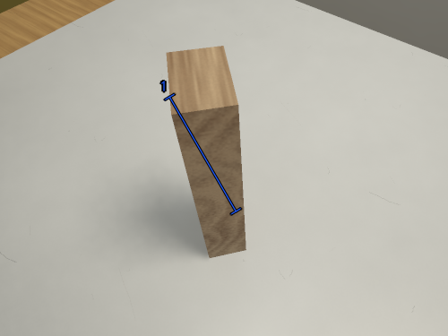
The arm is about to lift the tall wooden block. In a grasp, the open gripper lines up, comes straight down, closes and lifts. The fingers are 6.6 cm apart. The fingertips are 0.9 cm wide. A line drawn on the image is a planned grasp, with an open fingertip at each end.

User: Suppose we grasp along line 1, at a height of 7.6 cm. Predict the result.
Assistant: It's held firmly, and lifts cleanly.
